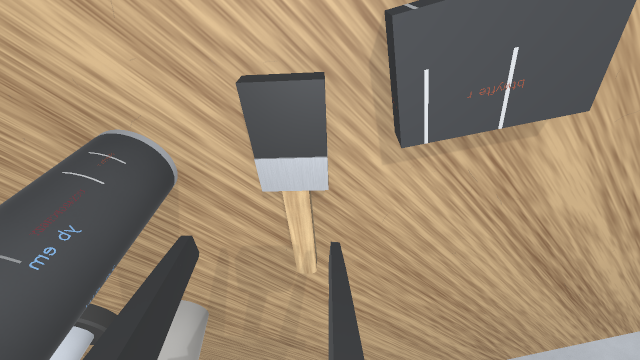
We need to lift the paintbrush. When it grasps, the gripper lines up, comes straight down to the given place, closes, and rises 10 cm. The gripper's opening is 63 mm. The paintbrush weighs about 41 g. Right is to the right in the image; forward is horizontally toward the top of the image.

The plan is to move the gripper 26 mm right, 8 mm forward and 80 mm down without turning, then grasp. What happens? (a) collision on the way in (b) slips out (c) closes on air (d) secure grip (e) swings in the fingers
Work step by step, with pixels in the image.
Open fingertips: (275, 141) and (366, 146)
Their height above the table: -14 mm
Way in: a finger hits the paintbrush at (269, 172).
Answer: a

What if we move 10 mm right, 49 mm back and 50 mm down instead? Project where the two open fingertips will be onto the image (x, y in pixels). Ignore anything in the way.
(255, 229) and (340, 233)
